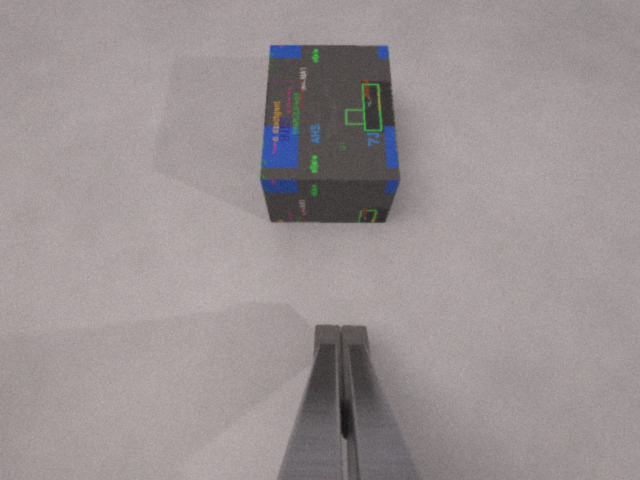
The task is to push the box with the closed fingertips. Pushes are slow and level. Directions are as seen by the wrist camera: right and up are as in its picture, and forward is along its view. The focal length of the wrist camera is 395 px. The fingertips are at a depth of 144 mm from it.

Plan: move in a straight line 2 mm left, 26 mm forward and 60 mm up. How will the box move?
It slides along with almost no turn.
